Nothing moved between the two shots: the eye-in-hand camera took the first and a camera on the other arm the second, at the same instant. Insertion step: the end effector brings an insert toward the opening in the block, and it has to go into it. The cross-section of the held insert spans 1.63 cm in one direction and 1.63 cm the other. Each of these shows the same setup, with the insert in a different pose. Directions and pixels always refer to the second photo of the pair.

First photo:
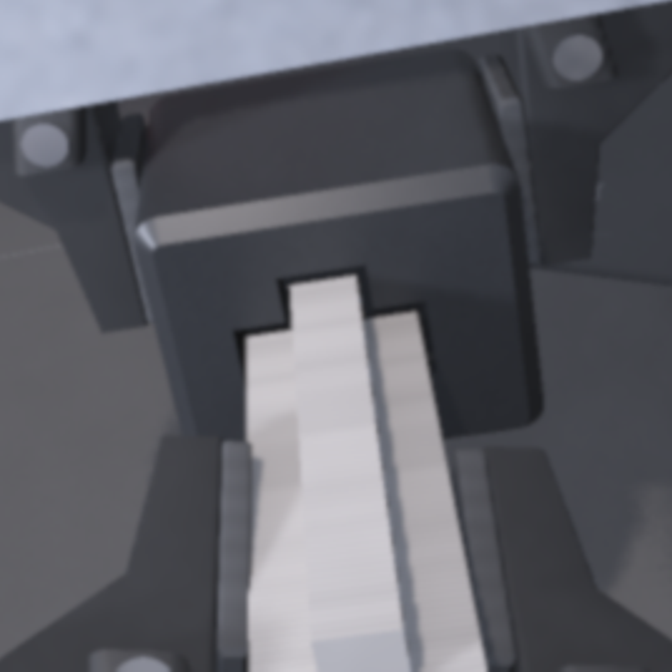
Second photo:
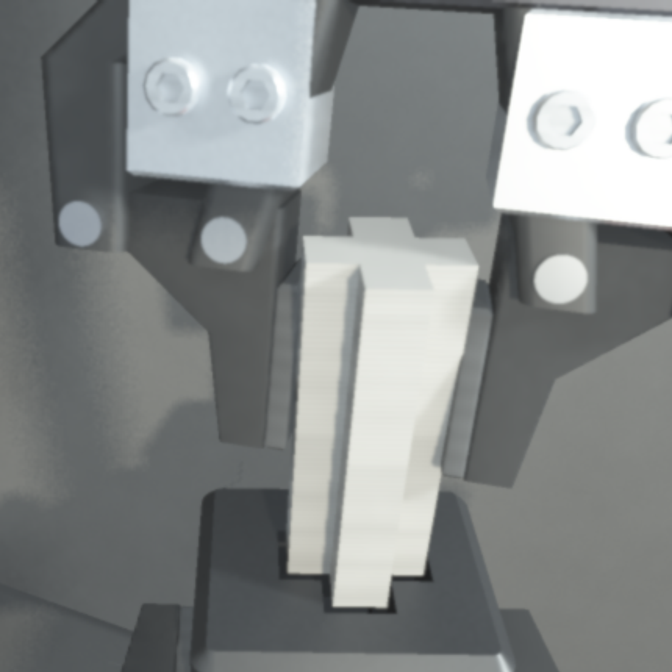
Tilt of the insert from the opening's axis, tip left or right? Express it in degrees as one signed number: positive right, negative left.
0
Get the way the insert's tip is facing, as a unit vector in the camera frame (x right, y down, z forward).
[-0.01, 0.84, 0.55]
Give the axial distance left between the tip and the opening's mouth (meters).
0.000 m

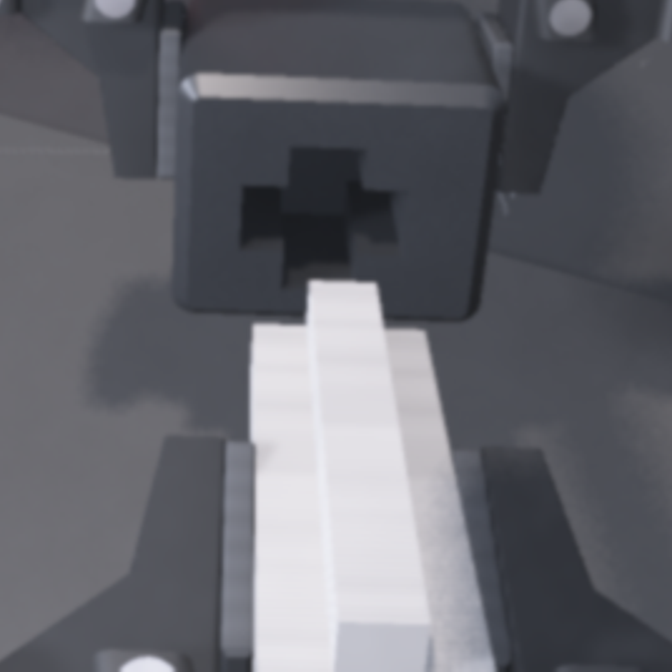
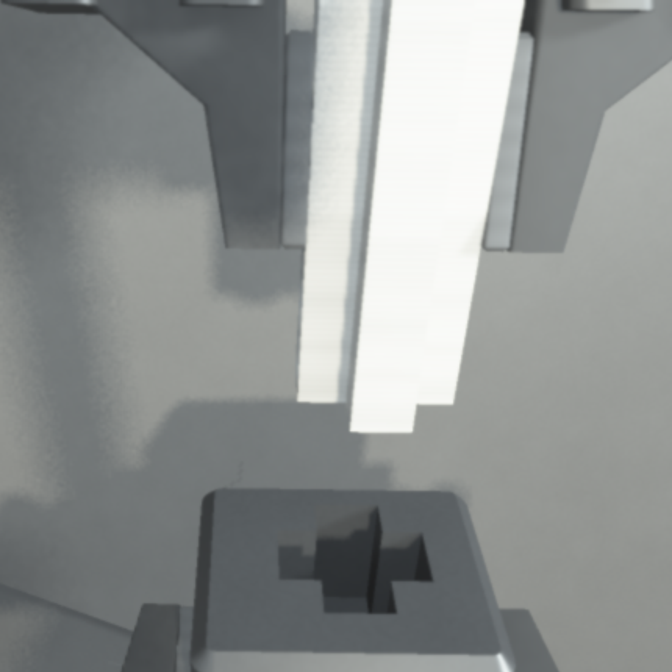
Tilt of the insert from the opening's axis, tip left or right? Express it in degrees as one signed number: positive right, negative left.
0
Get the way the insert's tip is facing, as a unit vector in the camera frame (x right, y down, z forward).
[-0.01, 0.84, 0.55]
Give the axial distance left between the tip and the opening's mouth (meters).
0.025 m
